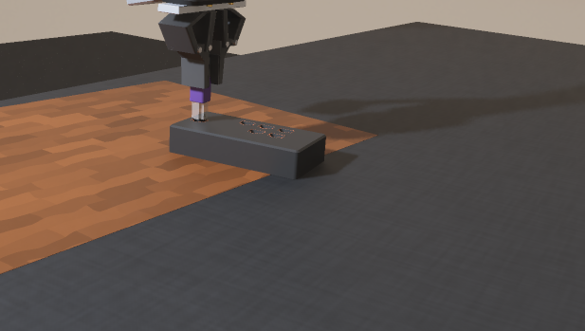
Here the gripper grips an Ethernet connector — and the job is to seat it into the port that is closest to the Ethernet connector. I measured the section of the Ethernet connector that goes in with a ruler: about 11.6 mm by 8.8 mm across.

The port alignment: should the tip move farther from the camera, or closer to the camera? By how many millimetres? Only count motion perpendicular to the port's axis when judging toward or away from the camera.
Unclear from this view: probably between 7 mm closer and 7 mm farther. A closer look or another angle would help.
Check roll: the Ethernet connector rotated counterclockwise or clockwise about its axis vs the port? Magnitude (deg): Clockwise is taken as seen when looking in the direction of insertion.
Unclear from this view: somewhere between 13° clockwise and 21° counterclockwise. A closer look or another angle would help.
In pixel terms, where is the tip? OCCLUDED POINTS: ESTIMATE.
[199, 118]
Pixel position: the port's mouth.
[199, 120]
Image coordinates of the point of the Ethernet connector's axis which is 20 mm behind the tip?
[200, 95]
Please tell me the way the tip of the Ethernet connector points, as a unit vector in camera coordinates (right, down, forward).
[-0.08, 0.96, 0.27]
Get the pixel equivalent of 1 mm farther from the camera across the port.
0.3
